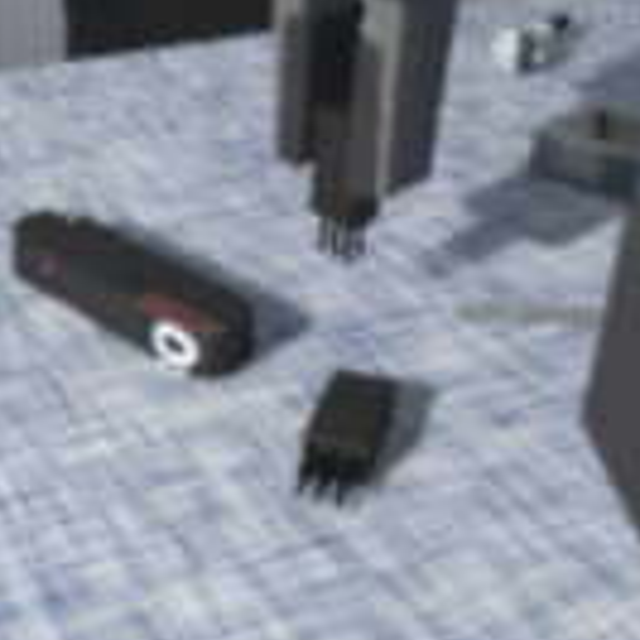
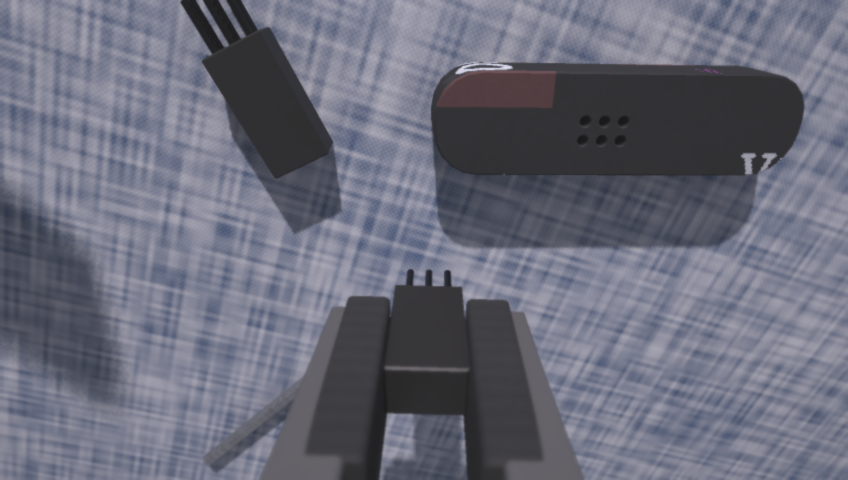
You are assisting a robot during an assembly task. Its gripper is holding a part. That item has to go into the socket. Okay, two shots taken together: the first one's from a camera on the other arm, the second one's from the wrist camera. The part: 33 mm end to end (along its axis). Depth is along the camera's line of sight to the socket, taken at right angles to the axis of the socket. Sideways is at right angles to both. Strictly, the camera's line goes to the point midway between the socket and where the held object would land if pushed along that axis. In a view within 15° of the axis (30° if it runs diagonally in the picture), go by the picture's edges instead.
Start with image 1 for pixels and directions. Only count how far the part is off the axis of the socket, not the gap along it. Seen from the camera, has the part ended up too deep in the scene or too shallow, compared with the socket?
Too shallow
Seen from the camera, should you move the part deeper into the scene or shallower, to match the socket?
Deeper
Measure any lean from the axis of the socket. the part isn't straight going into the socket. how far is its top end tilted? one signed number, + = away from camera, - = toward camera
-4°
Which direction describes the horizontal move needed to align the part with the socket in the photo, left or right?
Left
